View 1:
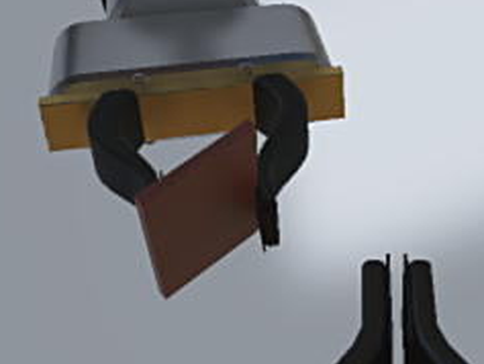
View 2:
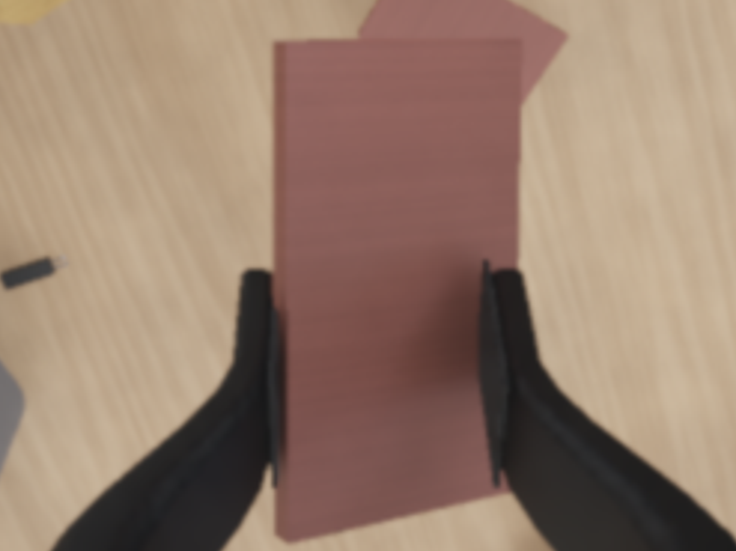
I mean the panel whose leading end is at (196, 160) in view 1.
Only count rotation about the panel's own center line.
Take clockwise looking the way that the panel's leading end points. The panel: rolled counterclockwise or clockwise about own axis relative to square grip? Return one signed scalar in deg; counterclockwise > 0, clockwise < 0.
-32
